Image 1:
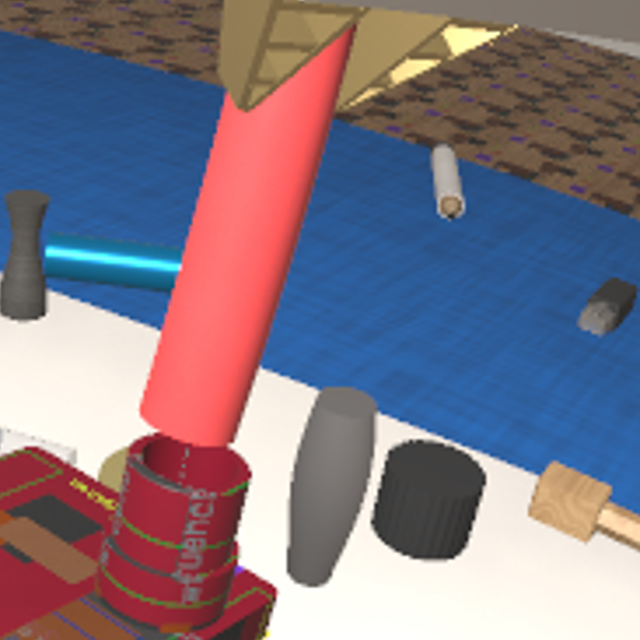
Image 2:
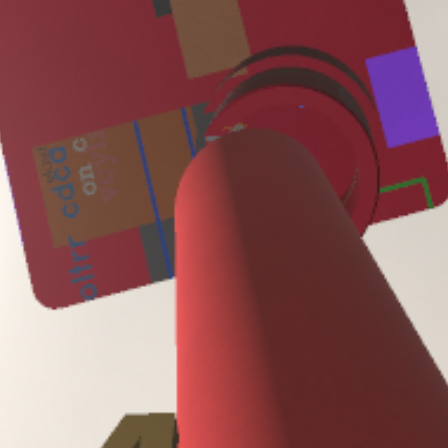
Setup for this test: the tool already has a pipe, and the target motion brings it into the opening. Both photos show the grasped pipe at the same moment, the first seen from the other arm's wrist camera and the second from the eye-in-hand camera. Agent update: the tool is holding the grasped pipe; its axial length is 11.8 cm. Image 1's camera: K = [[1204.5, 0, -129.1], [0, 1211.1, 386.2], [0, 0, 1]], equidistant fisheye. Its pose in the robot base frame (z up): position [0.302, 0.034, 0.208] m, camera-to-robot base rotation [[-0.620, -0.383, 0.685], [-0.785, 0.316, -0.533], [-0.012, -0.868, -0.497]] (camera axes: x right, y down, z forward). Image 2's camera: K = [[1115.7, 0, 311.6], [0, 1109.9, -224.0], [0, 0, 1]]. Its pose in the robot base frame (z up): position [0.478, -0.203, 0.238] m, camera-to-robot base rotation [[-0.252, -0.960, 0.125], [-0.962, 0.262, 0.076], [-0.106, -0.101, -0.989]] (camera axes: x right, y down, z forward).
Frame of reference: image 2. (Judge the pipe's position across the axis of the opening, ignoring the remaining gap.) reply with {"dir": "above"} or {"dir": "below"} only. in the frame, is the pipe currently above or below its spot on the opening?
{"dir": "below"}

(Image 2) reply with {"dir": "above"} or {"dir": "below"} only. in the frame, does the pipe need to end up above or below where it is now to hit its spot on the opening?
{"dir": "above"}

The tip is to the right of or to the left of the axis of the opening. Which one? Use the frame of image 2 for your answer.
Left

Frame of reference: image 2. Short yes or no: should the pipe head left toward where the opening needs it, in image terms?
No

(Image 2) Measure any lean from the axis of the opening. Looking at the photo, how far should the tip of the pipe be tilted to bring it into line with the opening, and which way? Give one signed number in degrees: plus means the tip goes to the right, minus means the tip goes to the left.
7°

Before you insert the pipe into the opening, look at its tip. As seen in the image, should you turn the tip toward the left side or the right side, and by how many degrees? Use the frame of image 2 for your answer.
The right side, 7 degrees

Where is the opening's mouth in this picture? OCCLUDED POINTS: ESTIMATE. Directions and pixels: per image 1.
x=189, y=461

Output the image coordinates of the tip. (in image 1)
x=187, y=423

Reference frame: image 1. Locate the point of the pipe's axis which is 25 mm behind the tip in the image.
x=218, y=322

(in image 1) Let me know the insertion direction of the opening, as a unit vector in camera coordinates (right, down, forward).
[-0.07, 0.90, 0.44]

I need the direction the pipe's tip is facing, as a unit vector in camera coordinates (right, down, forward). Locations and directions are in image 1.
[-0.19, 0.90, 0.39]

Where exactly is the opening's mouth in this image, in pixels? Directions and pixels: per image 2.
x=286, y=179

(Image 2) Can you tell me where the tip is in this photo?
x=253, y=207

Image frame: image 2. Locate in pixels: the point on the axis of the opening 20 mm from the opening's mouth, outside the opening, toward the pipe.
x=282, y=211

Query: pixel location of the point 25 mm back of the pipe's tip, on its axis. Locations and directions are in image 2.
x=267, y=258

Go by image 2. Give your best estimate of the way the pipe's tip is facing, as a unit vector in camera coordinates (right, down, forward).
[-0.12, 0.12, 0.98]

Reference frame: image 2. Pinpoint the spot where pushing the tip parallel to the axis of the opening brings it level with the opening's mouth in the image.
x=257, y=189

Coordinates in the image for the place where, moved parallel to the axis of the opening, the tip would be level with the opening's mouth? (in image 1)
x=178, y=467

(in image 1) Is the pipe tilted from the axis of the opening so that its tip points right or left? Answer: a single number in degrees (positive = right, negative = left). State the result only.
-6

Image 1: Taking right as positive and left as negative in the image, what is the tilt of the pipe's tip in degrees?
-6°
